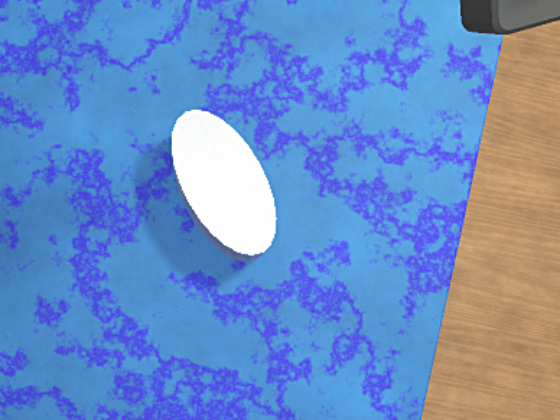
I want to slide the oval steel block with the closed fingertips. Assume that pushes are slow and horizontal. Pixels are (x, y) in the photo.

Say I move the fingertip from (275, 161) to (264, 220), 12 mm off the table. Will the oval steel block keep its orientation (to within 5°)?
No
